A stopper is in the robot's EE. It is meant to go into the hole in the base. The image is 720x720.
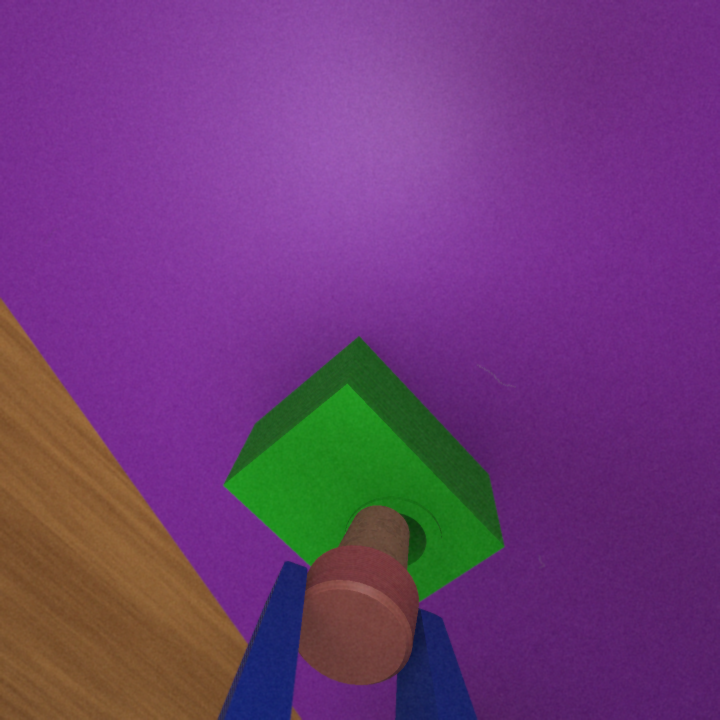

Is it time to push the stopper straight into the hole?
Not yet. Tilt the stopper's back end 7° right and 3° away from the camera, pivoting on its leading end. Shift the stopper 3 mm right and 13 mm away from the camera. Then guide it straight in.

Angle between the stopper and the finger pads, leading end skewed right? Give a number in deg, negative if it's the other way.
+10
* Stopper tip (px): [380, 531]
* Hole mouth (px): [393, 540]
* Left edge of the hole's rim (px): [359, 538]
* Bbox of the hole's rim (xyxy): [359, 512, 426, 567]
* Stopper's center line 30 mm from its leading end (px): [351, 629]
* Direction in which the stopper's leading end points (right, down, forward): [0.20, -0.30, 0.93]
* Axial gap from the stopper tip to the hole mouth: 14 mm
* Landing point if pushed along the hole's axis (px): [383, 494]
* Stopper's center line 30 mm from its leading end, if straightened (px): [371, 639]
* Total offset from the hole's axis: 13 mm
